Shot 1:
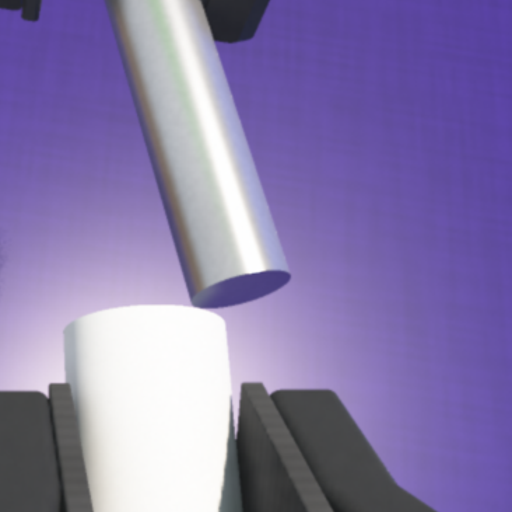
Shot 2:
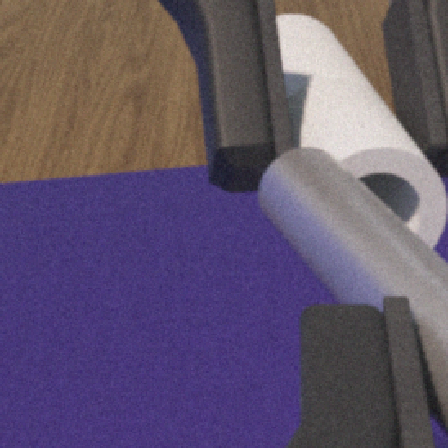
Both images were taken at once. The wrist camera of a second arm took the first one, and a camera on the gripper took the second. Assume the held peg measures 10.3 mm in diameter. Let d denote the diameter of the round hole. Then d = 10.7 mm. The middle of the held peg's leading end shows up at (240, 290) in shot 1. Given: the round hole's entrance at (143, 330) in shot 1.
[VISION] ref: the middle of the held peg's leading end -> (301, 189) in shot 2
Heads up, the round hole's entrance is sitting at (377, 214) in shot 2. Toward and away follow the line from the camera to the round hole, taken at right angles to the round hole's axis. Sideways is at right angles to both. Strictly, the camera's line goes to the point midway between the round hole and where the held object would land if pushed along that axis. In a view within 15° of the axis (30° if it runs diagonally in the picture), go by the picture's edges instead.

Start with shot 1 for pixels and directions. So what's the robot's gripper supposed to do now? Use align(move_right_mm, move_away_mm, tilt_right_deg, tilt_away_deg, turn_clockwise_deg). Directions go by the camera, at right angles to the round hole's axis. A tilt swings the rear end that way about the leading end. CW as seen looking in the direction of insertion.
align(-10.2, 3.0, 11, 1, 0)
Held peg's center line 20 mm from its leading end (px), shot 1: (188, 119)
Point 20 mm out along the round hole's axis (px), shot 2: (425, 297)
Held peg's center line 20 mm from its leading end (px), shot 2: (377, 270)
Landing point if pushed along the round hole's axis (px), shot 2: (297, 180)
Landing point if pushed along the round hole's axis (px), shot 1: (243, 315)
